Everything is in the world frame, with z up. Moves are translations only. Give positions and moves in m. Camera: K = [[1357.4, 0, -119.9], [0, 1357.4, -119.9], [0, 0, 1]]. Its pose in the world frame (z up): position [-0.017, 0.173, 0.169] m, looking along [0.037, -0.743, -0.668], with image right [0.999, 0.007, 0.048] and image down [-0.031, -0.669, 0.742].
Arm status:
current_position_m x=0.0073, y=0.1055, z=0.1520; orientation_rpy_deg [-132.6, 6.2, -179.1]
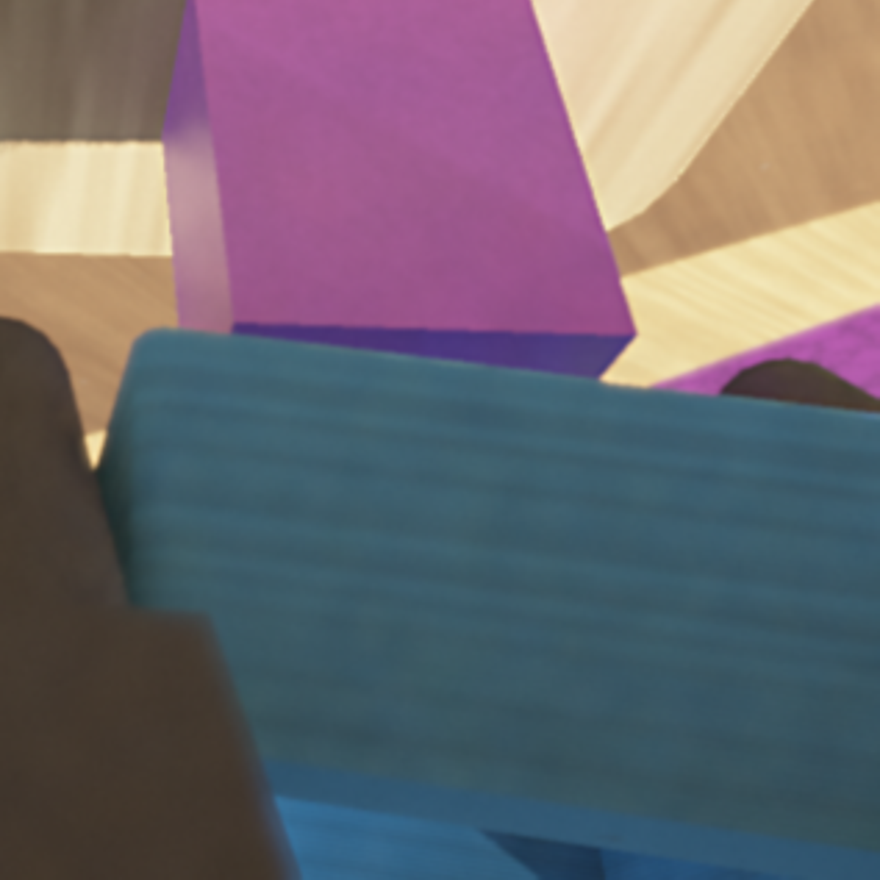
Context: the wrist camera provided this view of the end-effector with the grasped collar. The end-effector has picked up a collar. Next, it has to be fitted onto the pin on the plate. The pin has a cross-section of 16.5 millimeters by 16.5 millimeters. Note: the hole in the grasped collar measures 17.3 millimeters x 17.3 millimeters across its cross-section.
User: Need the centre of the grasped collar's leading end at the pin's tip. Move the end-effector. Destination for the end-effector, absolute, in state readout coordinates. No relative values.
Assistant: x=0.0079, y=0.1043, z=0.1475
